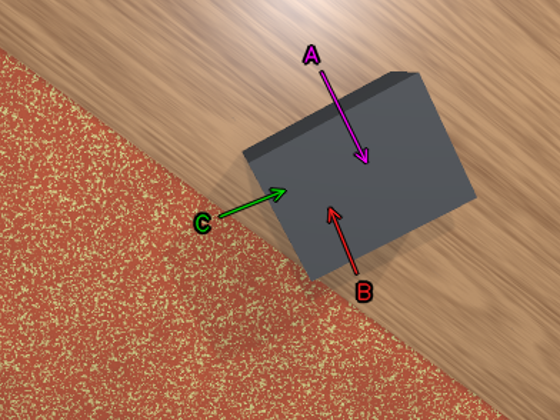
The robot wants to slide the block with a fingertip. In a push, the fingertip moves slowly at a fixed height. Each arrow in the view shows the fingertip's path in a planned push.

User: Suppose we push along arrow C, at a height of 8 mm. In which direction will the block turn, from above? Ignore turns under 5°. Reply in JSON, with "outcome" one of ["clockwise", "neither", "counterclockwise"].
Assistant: {"outcome": "neither"}
